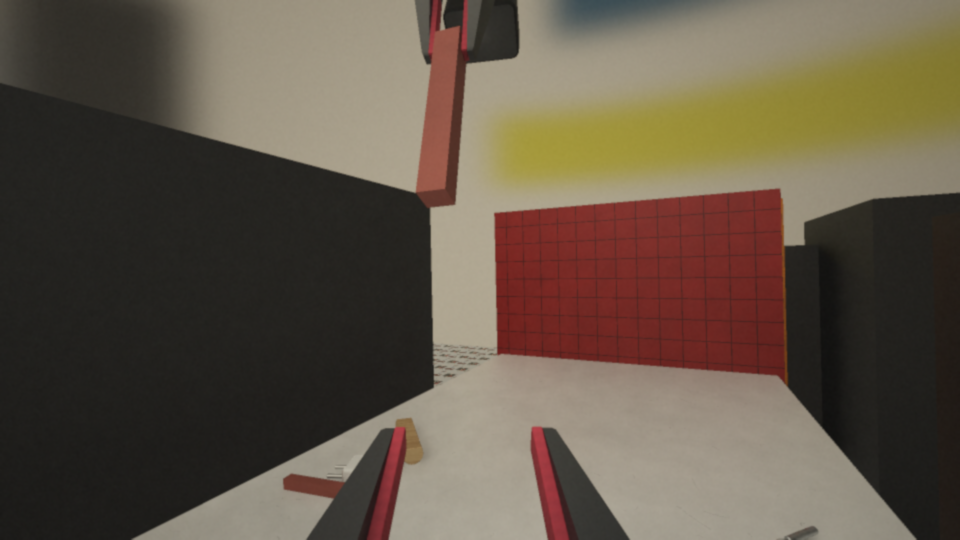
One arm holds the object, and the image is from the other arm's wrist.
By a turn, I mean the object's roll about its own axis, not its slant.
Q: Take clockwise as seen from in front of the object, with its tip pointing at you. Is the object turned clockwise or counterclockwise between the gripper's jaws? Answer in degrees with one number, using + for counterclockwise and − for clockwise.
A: 6
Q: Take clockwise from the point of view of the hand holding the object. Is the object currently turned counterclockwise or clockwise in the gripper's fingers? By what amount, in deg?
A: clockwise, 6°
